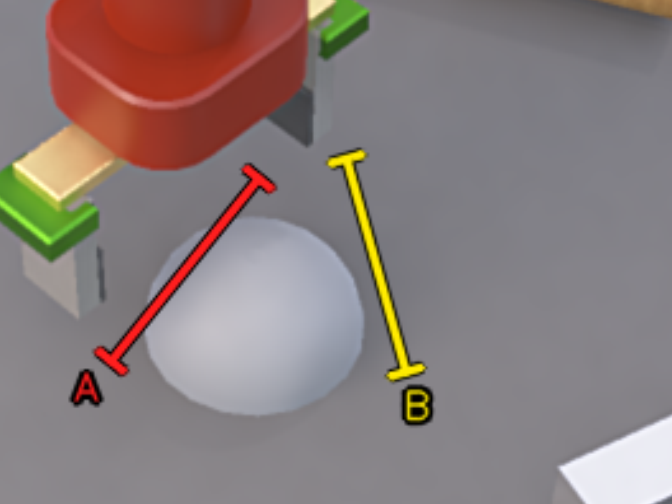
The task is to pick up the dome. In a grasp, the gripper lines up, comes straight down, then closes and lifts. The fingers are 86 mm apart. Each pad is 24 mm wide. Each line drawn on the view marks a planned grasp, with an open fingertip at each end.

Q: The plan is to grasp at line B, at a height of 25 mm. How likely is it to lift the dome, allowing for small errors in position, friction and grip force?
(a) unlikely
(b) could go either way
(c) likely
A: a
